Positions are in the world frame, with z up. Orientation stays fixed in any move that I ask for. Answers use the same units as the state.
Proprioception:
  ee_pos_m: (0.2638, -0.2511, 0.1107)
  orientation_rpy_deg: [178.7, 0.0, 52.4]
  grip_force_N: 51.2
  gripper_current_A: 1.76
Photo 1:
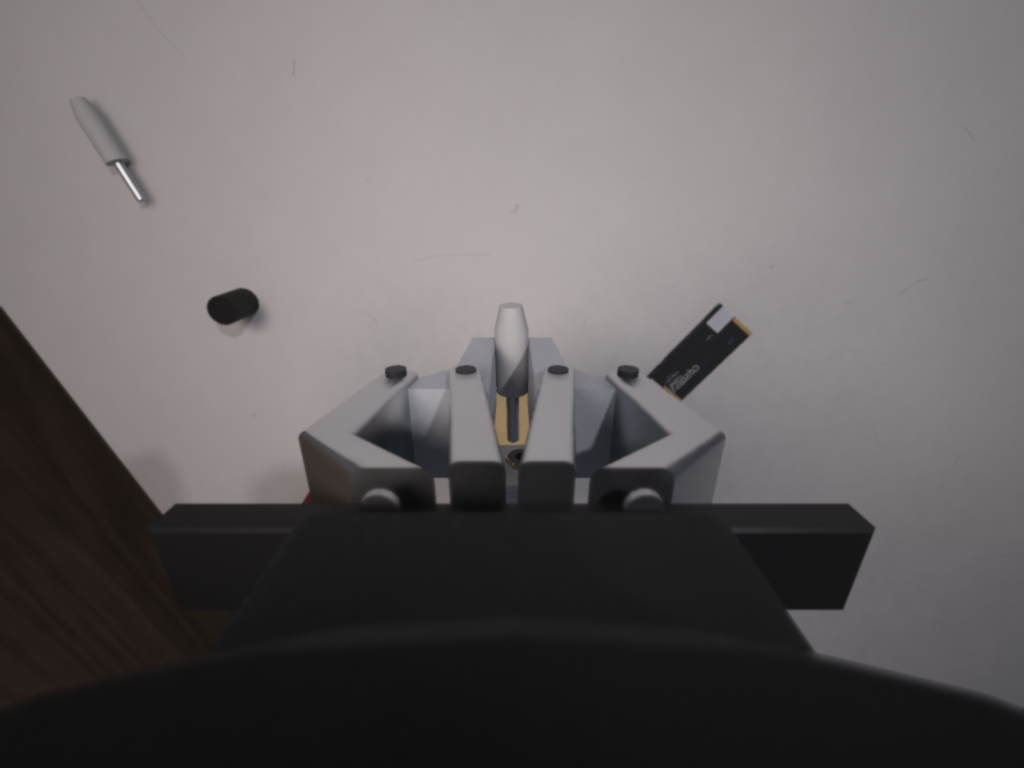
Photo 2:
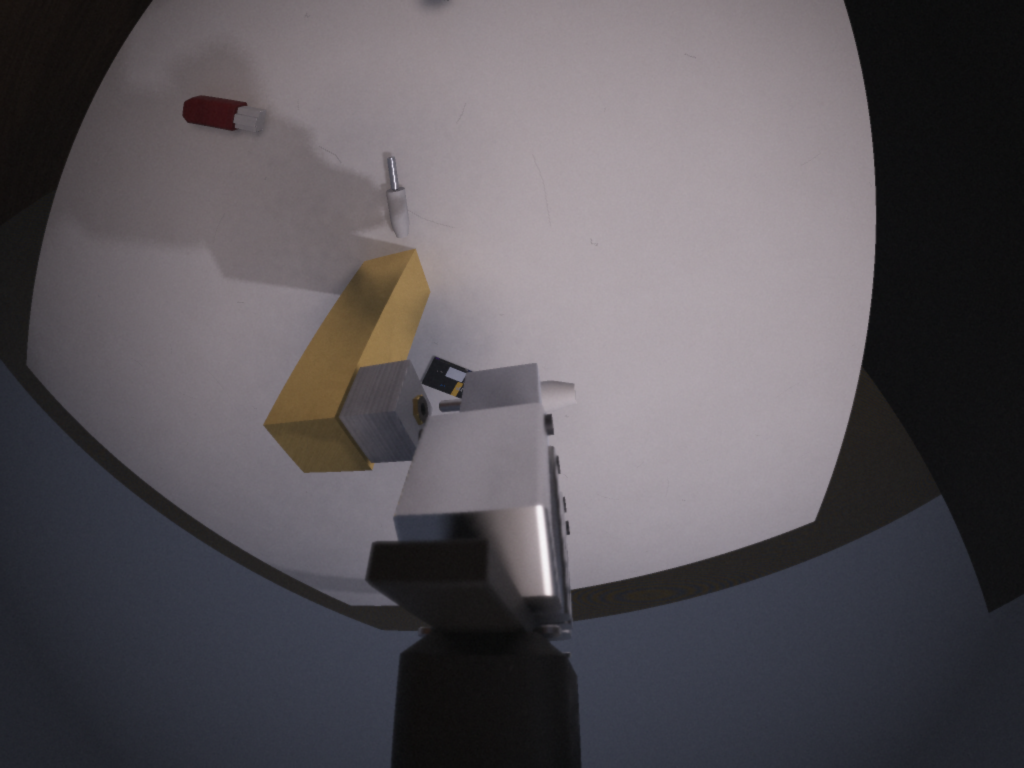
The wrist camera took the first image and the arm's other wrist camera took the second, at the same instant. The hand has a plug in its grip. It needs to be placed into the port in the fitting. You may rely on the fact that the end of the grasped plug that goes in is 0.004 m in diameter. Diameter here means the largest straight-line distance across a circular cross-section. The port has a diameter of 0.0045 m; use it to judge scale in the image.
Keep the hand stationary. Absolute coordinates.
(0.2638, -0.2511, 0.1107)
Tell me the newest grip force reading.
51.2 N
